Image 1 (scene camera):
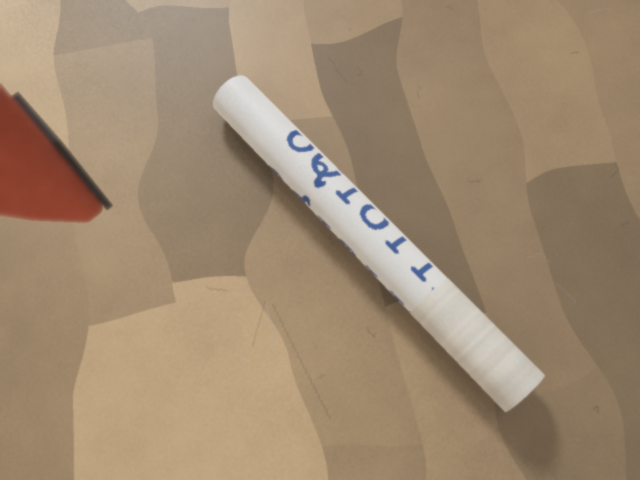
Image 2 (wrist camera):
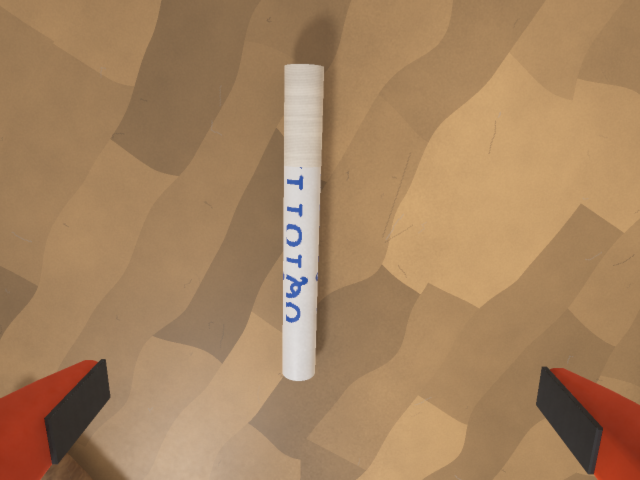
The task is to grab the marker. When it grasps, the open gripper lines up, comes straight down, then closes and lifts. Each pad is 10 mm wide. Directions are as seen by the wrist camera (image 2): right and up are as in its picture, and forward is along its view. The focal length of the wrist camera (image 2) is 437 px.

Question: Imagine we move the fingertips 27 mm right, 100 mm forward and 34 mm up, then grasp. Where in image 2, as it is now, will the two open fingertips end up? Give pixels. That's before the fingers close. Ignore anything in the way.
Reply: [276, 233] and [487, 236]

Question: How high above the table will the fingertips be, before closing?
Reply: 8 mm

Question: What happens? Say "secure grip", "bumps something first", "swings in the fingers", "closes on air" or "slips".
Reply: secure grip
